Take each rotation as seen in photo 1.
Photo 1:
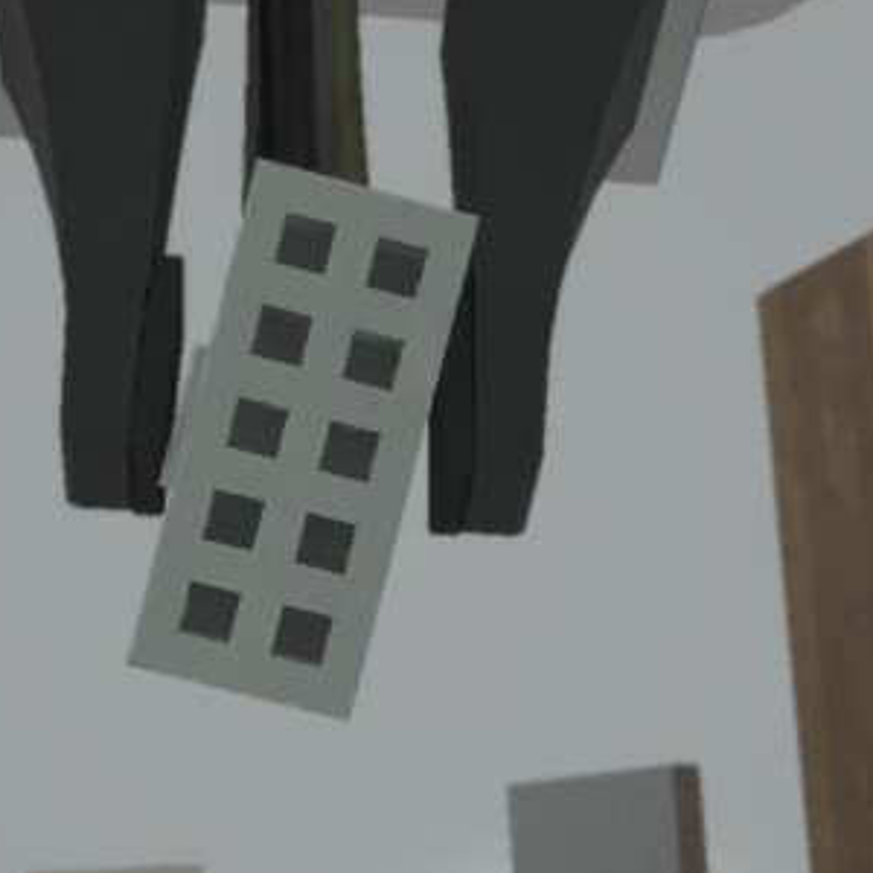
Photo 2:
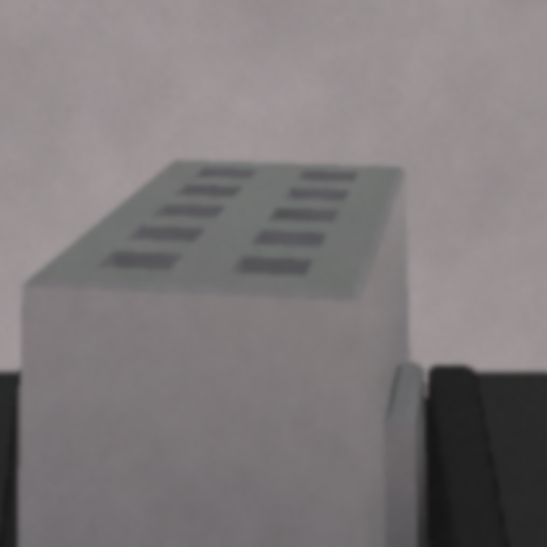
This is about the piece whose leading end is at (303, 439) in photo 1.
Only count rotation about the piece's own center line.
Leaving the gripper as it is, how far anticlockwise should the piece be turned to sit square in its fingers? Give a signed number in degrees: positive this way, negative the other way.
11

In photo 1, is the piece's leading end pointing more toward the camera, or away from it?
toward
